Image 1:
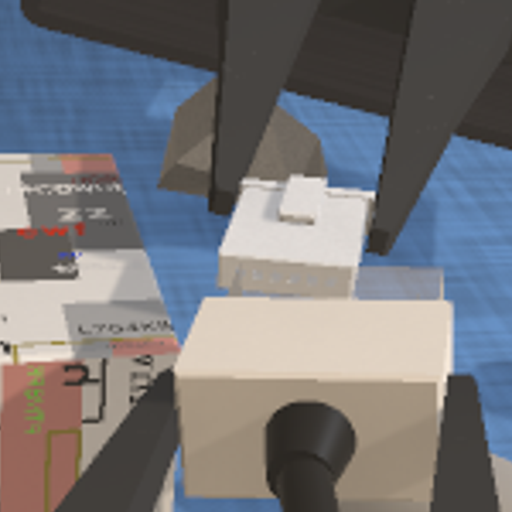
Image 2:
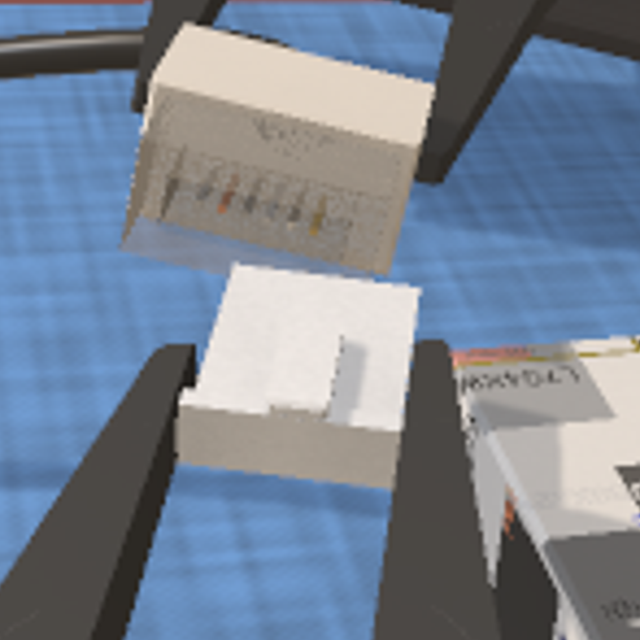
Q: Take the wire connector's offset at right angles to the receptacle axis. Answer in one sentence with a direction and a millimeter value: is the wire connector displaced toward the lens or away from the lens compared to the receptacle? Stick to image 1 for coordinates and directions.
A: It is displaced 2.8 mm away from the lens.
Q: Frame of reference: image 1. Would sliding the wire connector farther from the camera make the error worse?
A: Yes
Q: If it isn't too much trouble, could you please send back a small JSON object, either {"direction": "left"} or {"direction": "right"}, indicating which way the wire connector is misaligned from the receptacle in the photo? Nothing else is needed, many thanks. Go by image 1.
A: {"direction": "left"}
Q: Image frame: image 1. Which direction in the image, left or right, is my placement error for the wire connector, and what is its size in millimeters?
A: Left, 7.0 mm
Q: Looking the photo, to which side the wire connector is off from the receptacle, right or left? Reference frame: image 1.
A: Left
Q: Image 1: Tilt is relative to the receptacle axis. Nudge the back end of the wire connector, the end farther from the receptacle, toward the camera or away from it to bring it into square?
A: Toward the camera
